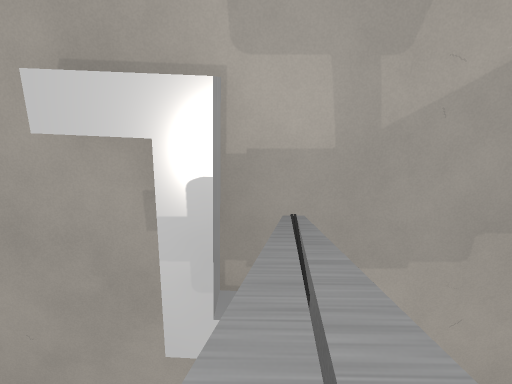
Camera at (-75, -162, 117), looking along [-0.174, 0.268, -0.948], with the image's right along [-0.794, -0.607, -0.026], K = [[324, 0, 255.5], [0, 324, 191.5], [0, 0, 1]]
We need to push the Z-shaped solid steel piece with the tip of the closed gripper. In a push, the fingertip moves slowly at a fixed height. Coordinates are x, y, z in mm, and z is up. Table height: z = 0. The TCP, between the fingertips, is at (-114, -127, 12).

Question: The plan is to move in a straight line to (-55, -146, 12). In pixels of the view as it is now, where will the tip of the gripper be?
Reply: (182, 83)

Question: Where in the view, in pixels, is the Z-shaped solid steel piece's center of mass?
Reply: (191, 226)

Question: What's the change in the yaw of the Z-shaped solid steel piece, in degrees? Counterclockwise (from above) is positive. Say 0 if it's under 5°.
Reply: 11
